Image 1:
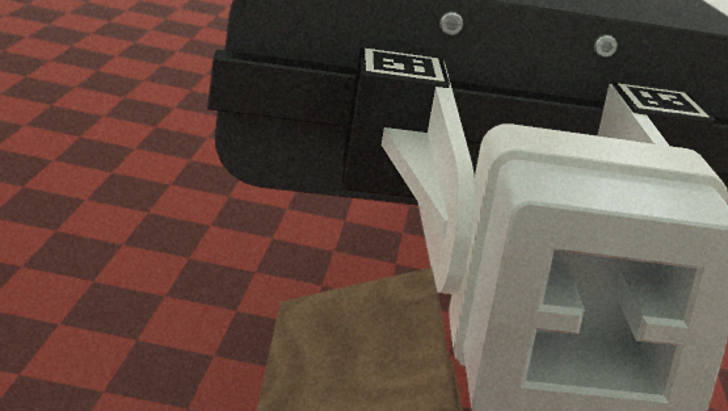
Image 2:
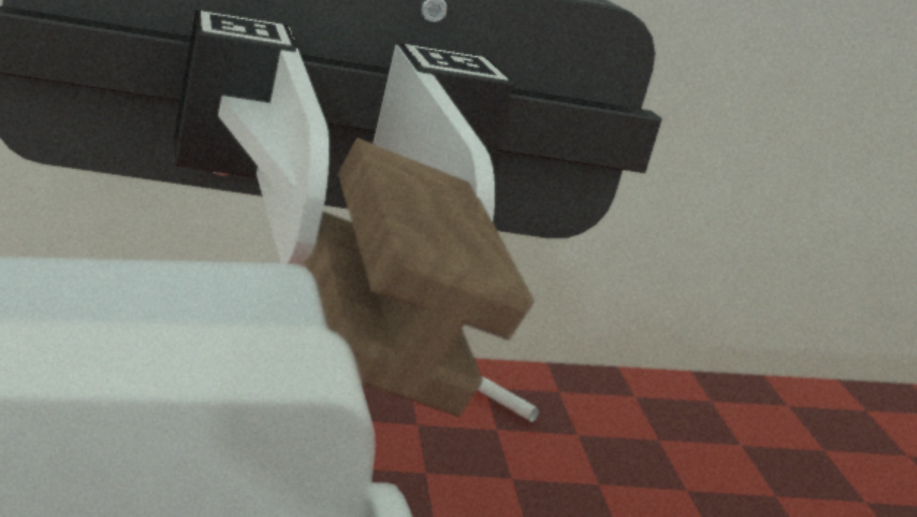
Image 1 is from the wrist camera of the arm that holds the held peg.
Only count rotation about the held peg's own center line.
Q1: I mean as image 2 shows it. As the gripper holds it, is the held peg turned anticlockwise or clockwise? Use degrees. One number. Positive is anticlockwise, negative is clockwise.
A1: -14

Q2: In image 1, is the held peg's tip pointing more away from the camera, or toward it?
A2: away

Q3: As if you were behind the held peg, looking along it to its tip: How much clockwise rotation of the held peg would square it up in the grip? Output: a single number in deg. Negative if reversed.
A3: +14
